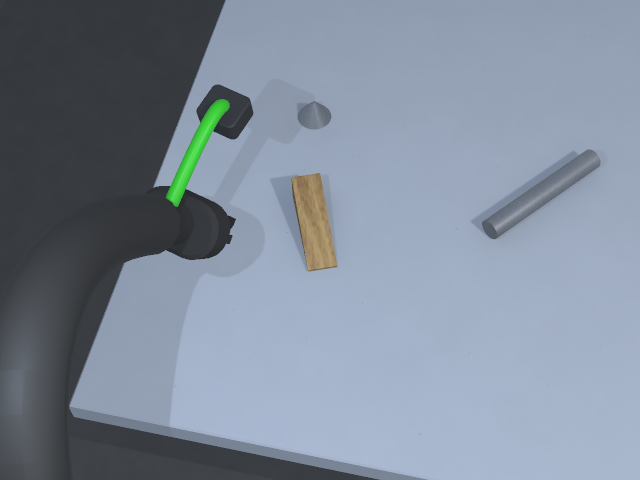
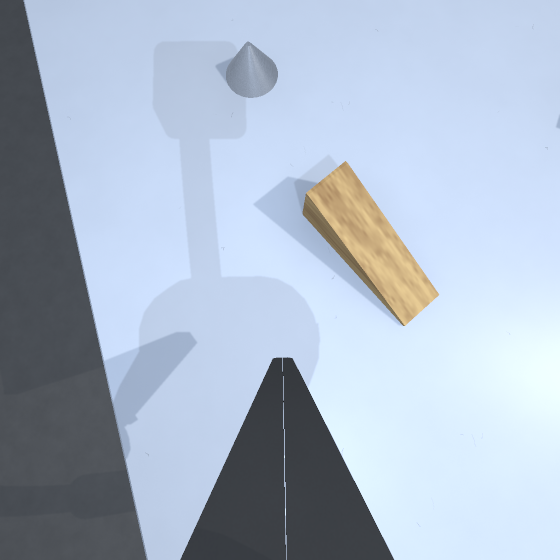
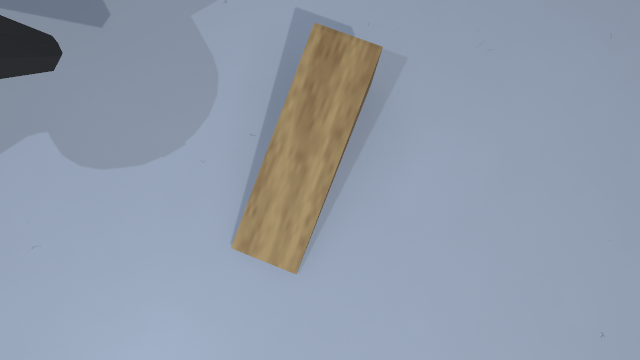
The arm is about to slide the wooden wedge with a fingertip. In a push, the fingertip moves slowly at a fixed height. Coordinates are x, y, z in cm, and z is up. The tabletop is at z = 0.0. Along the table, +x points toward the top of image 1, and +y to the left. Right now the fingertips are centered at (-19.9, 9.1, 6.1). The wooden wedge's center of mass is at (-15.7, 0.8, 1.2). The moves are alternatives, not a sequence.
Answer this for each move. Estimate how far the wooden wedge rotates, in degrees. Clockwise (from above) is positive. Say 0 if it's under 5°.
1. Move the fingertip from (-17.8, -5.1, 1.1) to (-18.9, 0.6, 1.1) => 28
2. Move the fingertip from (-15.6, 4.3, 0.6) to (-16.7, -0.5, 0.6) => -37
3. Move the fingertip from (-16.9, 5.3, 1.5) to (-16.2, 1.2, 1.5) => -15
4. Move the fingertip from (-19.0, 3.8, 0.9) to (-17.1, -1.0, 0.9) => -39
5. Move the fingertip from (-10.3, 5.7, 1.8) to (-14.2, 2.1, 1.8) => 10
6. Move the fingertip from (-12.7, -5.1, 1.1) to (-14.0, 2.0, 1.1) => -43
